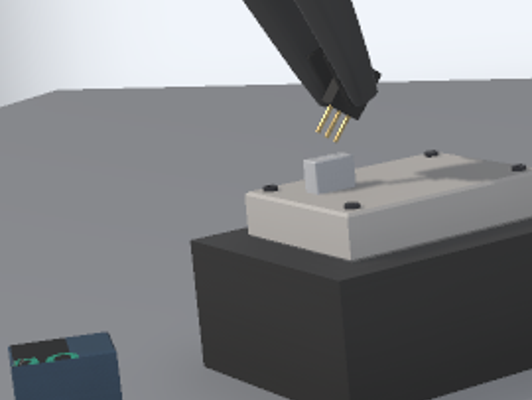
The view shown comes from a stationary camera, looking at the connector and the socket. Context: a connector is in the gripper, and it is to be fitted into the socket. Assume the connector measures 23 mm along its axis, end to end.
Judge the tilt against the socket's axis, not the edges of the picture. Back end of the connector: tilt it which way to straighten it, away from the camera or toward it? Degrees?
Toward the camera, 12°
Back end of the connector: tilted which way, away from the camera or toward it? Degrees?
Away from the camera, 12°
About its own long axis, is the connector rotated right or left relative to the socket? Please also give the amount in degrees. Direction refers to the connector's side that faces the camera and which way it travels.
Can't tell exactly from this view: probably between 18 degrees left and 14 degrees right. I'd look again from closer, or from another side.
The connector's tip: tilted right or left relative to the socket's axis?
left
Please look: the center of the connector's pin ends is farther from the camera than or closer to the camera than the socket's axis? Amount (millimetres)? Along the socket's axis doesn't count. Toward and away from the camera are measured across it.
Can't tell exactly from this view: somewhere between 7.0 mm closer and 6.0 mm farther. A closer look or another angle would help.
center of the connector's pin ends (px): (326, 137)
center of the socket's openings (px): (328, 157)
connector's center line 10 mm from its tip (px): (342, 105)
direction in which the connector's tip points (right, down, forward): [-0.46, 0.89, 0.03]
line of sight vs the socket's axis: 80 degrees
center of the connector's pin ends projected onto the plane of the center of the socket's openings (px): (328, 157)
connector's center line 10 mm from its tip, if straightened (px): (323, 102)
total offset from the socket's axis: 0.1 mm
